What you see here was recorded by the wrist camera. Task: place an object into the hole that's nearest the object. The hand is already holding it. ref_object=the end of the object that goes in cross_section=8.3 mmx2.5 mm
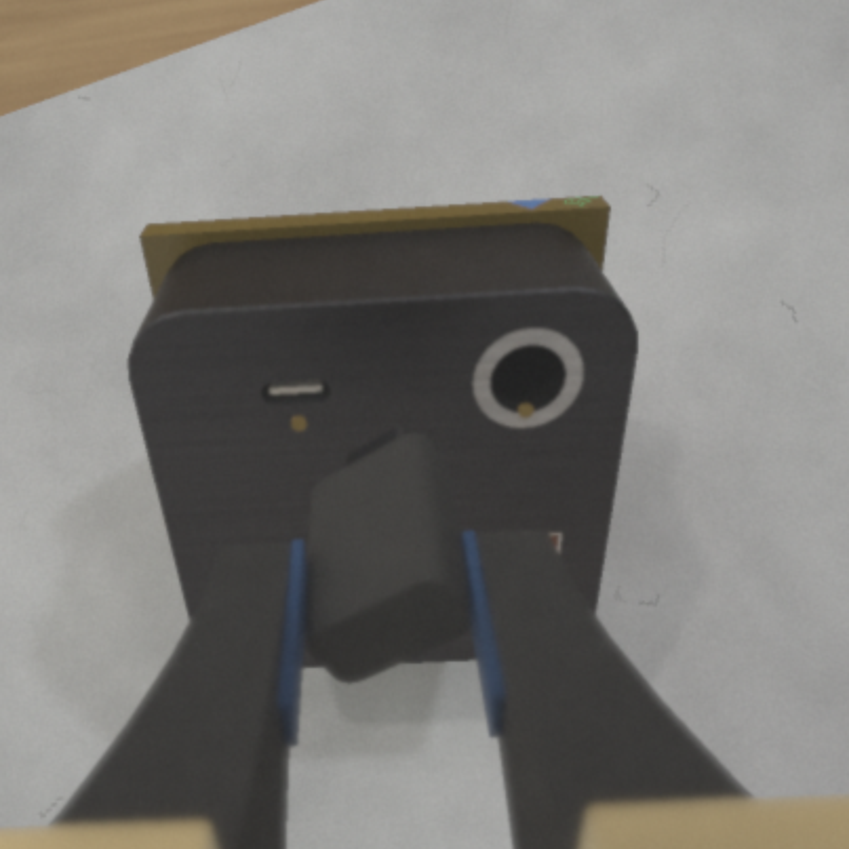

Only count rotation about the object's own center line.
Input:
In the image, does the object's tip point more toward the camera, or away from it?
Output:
Away
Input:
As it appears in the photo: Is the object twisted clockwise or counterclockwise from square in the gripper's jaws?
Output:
Counterclockwise
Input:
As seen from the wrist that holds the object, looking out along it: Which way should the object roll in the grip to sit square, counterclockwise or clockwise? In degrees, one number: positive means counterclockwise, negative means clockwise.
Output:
-30
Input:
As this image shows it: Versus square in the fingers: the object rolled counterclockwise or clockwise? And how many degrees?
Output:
Counterclockwise, 30°
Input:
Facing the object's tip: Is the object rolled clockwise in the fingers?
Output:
Yes
